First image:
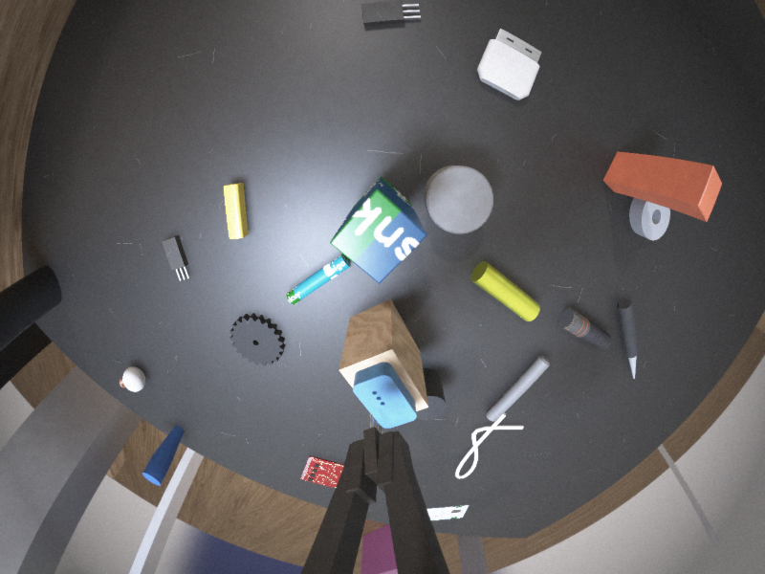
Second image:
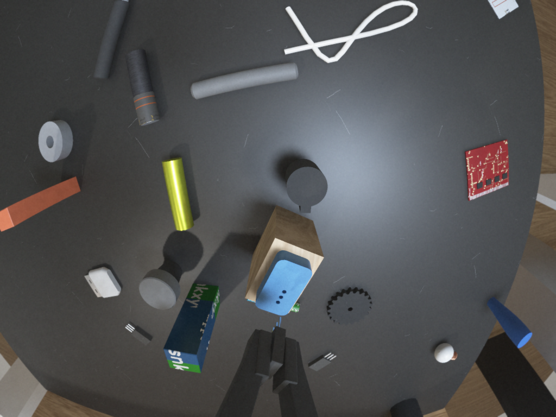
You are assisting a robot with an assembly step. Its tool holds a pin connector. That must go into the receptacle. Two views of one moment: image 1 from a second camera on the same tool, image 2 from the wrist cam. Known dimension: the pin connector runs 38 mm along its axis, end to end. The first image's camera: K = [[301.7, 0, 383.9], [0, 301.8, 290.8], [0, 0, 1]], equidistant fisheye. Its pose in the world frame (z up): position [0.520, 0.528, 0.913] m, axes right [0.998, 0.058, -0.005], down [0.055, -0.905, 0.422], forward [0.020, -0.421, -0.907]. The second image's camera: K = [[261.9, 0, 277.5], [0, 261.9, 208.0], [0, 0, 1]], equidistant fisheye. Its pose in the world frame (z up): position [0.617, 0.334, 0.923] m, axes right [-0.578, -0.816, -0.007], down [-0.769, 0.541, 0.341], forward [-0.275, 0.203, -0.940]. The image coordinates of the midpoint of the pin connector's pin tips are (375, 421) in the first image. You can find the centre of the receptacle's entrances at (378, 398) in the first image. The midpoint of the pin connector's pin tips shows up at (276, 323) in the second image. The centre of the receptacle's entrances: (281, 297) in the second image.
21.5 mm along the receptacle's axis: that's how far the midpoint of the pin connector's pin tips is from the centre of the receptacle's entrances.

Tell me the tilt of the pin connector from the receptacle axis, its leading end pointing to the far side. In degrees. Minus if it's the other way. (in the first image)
+2
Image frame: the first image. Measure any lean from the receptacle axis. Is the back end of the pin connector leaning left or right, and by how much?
Right, 4°
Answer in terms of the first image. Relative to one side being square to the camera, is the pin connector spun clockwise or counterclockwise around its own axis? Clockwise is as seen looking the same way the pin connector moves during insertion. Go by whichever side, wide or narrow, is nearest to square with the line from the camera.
counterclockwise
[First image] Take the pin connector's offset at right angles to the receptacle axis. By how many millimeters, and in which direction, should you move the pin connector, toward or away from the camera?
4 mm away from the camera
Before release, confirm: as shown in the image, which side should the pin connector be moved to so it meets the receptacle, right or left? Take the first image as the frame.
Right
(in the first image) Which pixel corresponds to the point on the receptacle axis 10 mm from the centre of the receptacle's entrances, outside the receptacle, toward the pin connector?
(378, 410)
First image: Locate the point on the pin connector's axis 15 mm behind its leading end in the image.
(377, 442)
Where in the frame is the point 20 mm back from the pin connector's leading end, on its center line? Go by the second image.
(273, 346)
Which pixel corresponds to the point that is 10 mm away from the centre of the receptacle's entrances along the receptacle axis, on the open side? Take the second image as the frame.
(281, 307)
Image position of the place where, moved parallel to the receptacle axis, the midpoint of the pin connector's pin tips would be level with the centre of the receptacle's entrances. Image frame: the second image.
(277, 301)
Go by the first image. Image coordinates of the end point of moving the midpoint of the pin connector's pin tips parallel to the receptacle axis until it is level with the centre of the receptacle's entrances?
(376, 393)
